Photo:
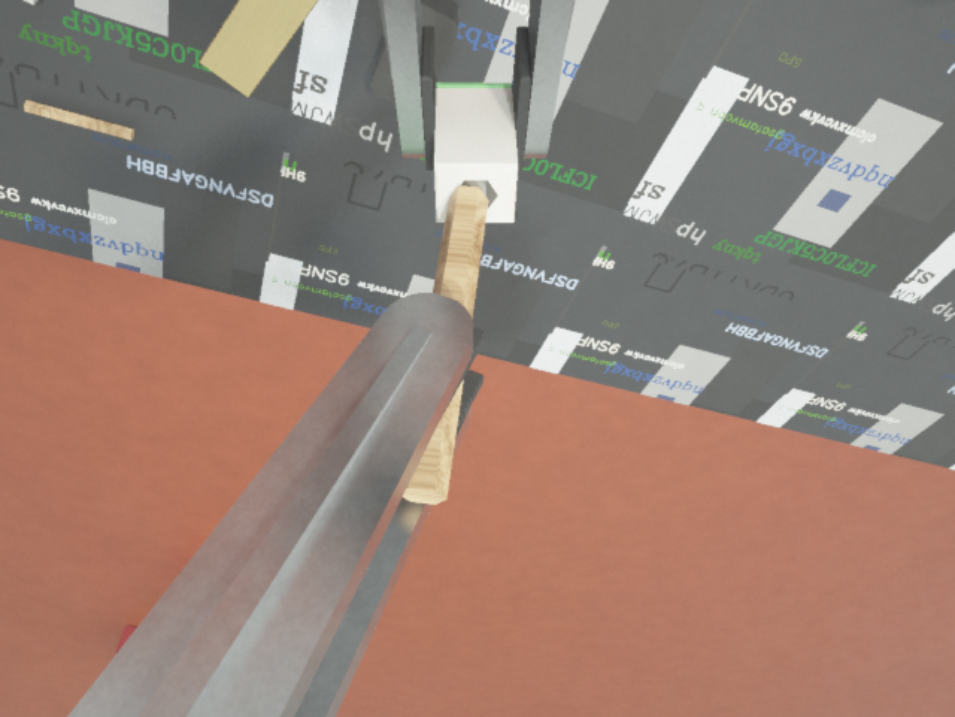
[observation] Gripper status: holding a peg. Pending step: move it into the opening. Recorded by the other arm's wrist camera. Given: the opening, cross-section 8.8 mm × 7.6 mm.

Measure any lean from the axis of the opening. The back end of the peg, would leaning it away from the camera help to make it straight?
No
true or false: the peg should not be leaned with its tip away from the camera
false
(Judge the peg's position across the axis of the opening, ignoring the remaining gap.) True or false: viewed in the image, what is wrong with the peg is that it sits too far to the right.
False
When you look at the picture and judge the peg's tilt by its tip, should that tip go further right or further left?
The tip should go further left.
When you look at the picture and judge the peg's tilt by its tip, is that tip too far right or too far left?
The tip is too far right.
